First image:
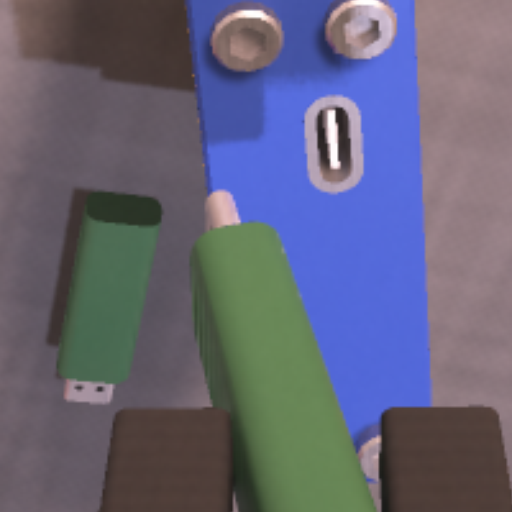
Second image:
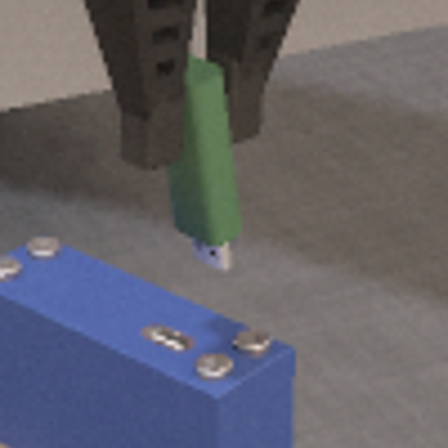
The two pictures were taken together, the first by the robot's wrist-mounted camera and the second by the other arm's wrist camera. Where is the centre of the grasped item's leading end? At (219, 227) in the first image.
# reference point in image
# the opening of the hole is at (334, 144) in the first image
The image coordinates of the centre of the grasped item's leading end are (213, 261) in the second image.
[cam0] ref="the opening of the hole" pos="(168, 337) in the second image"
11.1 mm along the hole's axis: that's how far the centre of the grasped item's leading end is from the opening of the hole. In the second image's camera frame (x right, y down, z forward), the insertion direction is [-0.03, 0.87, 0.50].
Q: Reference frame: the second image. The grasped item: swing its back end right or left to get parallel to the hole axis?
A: Right
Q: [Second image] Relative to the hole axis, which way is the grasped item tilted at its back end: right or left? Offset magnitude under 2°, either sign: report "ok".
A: Left
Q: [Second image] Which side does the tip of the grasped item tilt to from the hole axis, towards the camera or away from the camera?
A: Away
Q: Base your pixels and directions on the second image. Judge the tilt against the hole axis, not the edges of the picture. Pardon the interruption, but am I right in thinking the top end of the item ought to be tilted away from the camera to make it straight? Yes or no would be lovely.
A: Yes
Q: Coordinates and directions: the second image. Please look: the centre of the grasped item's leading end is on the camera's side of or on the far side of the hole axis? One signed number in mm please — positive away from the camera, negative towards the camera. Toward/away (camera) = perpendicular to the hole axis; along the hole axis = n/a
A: 8.0
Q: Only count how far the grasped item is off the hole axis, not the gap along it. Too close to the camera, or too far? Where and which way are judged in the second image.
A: Too far.
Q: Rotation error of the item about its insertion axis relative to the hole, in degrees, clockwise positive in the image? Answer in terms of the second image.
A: +3
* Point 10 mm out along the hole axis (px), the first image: (346, 211)
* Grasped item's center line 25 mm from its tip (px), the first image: (284, 446)
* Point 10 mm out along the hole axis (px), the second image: (167, 289)
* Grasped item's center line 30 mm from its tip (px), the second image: (193, 119)
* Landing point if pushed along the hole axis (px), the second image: (213, 314)
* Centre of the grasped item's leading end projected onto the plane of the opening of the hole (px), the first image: (215, 151)
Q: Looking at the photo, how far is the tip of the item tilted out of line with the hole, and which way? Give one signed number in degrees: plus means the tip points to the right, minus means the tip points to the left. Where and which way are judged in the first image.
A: -9°
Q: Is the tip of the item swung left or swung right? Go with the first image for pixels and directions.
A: It's swung left.
